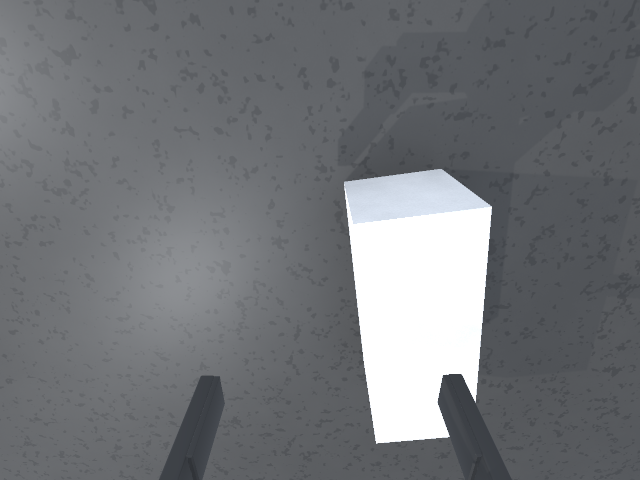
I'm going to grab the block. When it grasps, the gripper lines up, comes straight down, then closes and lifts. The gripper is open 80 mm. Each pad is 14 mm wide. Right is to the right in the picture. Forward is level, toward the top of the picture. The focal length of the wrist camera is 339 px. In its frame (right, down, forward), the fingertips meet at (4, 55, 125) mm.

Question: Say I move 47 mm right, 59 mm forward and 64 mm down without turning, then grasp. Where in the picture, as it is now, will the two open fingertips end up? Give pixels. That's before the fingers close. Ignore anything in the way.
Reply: (344, 185) and (517, 183)

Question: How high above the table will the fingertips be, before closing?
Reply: 41 mm

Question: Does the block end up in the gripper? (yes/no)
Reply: no
